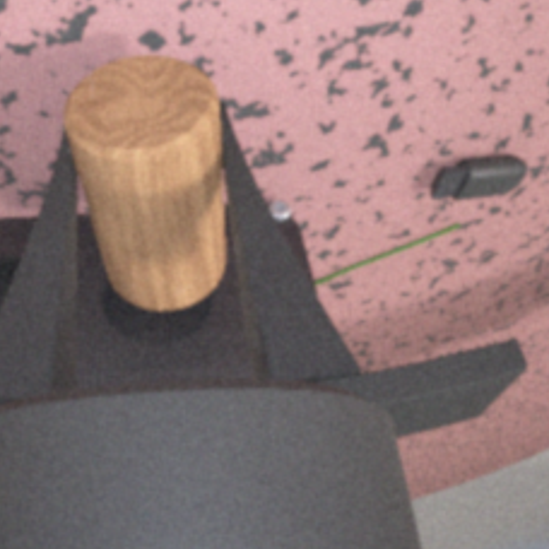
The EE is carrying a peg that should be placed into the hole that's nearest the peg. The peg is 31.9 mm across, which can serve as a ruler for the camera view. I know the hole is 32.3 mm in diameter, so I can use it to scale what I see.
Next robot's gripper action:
Swing the peg's tail end 4° to the right and 3° nearer to the camera, pivoting on its leading end. Move the peg 3.0 mm to the left and 2.3 mm nearer to the camera. Then slide it straight in.
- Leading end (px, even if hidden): (166, 262)
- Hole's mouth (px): (156, 294)
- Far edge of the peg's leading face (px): (164, 220)
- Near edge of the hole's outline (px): (159, 345)
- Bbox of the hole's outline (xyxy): [101, 248, 213, 345]
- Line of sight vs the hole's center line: 28°
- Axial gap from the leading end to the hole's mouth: 14.4 mm
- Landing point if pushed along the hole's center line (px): (167, 287)
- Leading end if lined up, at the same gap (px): (155, 269)
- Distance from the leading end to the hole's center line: 3.8 mm
